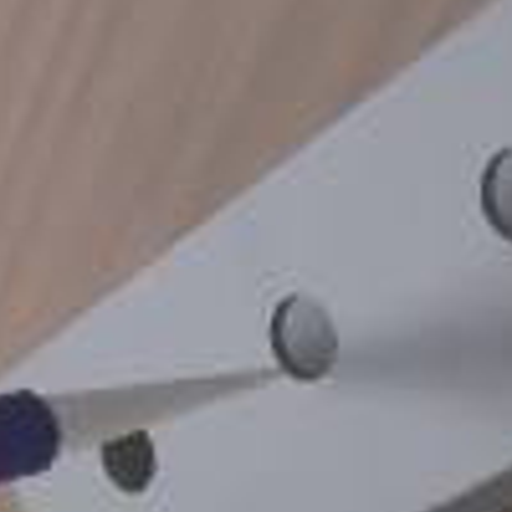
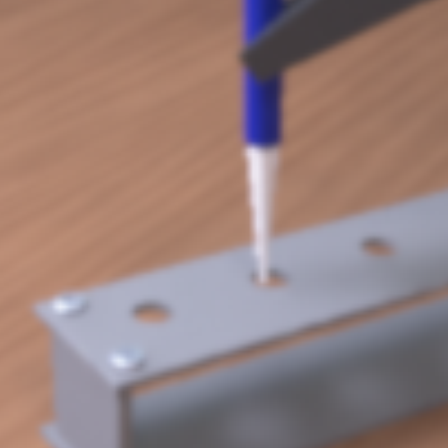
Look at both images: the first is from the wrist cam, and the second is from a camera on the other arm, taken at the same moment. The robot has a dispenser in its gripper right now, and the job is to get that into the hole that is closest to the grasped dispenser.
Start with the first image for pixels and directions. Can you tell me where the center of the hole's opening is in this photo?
(302, 338)

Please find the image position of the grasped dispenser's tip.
(282, 373)

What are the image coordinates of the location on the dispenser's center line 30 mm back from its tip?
(34, 431)

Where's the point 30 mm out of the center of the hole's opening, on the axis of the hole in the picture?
(63, 400)

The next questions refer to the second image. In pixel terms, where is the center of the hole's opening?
(270, 278)

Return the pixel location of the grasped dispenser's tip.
(263, 281)

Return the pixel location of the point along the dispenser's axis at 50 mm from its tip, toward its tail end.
(263, 41)

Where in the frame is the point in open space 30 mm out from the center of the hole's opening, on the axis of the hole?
(276, 142)

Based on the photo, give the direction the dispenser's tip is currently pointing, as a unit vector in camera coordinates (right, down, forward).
[0.02, 0.84, 0.54]

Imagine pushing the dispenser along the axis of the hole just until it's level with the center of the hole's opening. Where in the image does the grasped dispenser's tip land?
(263, 285)

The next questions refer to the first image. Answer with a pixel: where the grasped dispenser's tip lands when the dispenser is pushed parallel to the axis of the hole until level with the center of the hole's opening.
(290, 370)

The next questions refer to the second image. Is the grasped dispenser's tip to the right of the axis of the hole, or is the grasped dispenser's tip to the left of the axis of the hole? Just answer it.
left
